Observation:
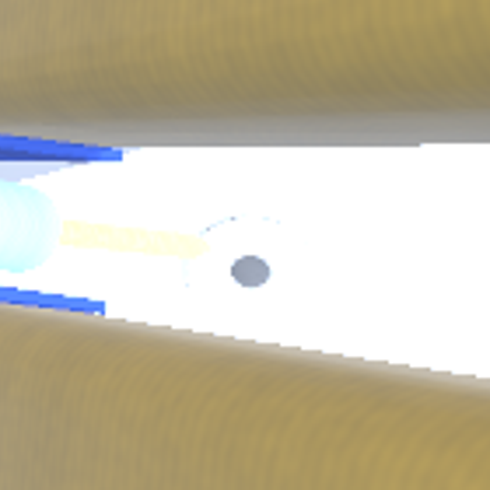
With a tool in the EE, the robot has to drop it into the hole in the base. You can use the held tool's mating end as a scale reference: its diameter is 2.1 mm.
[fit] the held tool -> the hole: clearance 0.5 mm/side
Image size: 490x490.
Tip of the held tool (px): [210, 248]
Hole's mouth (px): [250, 272]
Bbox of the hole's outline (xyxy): [231, 256, 270, 288]
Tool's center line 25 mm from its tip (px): [40, 230]
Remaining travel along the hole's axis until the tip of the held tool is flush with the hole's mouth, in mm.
Unclear from nearly end-on: about 13 to 33 mm. A look from the side would help.
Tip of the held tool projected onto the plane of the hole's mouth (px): [187, 189]
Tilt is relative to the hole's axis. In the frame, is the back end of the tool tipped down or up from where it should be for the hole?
up
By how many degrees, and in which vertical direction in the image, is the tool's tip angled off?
10° down
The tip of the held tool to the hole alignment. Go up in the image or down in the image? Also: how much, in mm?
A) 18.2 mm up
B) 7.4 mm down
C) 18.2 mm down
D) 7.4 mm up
B
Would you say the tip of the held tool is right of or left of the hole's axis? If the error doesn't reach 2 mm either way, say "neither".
Left
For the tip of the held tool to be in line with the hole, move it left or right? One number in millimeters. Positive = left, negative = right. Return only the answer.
-5.7
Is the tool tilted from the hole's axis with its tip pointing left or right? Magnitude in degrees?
Right, 30°
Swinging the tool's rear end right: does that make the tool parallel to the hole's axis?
Yes
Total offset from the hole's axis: 9.4 mm
